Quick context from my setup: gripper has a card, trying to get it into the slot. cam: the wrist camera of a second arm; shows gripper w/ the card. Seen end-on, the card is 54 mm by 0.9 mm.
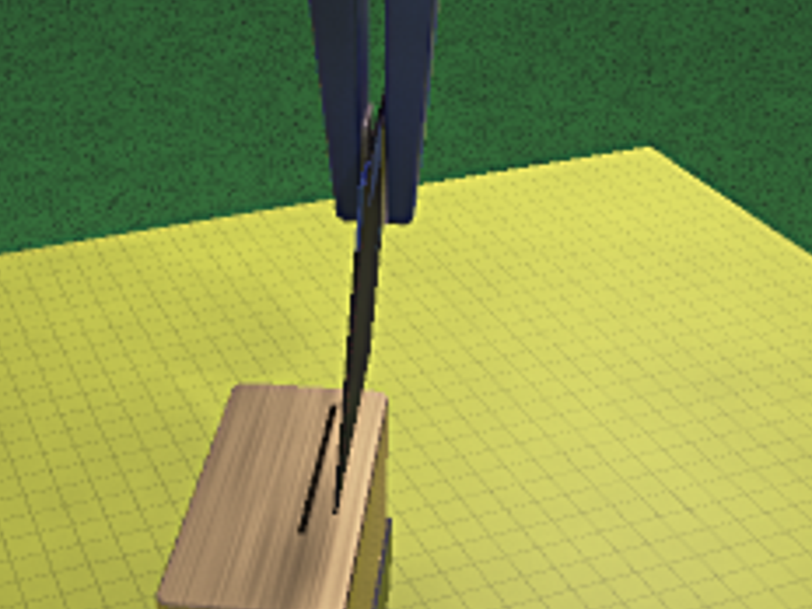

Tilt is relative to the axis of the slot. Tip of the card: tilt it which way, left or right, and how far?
3° to the right
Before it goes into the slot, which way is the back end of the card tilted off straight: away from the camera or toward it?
The back end is tilted 11° toward the camera.
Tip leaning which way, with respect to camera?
Away from the camera.
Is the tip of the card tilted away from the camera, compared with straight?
Yes
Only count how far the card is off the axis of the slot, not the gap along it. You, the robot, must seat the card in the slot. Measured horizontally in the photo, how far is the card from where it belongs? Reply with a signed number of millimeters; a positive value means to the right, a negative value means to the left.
+8.1 mm
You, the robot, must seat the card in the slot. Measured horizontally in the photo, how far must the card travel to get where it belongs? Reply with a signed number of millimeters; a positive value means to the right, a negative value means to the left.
-8.1 mm
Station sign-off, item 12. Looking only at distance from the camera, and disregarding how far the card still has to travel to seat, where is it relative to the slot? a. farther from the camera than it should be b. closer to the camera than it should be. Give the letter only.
b
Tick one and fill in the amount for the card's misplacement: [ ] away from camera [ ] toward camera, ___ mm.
Toward camera, 4.0 mm
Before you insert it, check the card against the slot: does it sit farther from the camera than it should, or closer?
Closer
